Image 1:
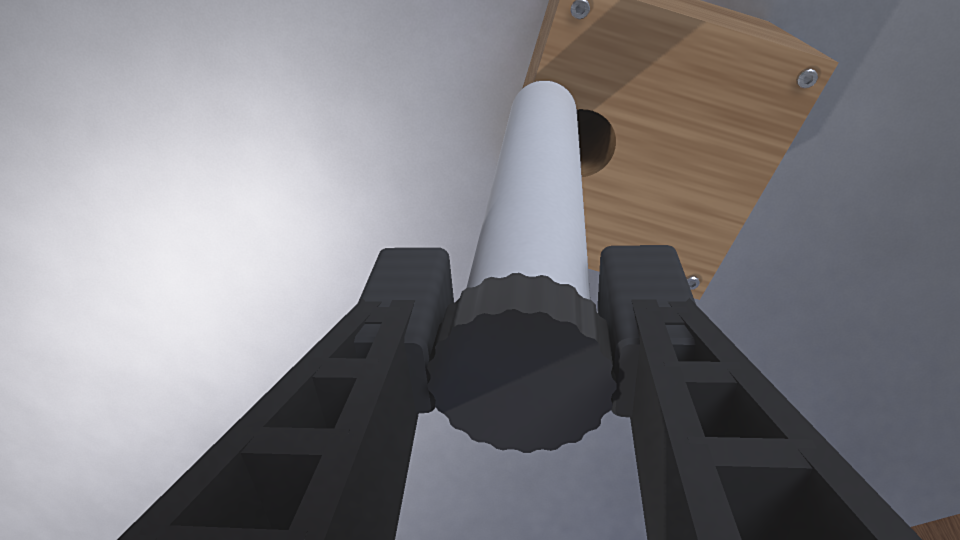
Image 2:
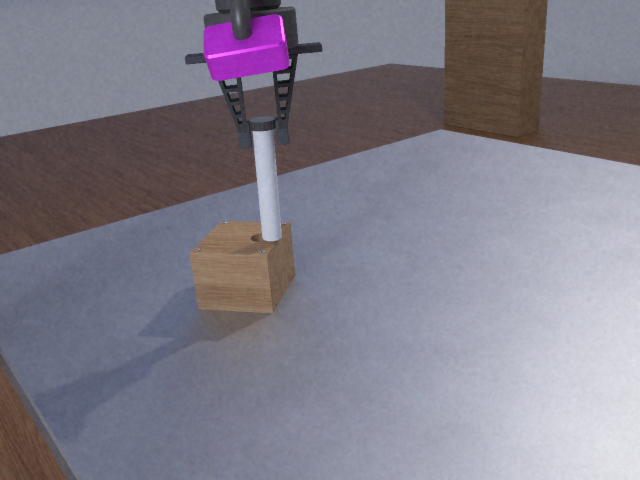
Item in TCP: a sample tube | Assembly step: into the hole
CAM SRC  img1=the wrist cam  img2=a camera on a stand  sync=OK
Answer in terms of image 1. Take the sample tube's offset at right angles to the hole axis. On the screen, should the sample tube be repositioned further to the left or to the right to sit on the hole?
It should be repositioned further to the right.

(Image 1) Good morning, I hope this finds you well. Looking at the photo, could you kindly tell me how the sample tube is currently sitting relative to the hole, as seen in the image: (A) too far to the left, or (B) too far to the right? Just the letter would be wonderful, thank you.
A

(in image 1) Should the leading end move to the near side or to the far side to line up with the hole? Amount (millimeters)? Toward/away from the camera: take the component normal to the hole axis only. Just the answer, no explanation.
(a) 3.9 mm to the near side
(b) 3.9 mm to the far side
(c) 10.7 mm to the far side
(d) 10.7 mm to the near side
c

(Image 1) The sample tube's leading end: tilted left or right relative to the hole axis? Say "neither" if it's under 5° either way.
neither

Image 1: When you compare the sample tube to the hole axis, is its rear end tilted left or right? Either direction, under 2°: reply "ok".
ok

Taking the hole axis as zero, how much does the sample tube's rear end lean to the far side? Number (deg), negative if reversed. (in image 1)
-1.1

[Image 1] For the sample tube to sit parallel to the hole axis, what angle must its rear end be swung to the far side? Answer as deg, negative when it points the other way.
1.1
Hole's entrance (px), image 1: (579, 144)
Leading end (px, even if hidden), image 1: (543, 112)
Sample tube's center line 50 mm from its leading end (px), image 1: (537, 187)
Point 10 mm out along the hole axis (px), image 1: (581, 157)
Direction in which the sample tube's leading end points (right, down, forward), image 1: [0.12, -0.52, 0.85]
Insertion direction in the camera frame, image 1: [0.10, -0.53, 0.84]
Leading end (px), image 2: (272, 237)
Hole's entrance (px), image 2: (261, 237)
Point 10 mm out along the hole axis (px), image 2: (260, 227)
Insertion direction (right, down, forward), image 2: [0.07, 0.92, 0.39]
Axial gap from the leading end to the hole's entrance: 2.6 mm
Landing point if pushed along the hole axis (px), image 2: (272, 240)
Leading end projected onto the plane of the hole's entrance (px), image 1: (543, 109)
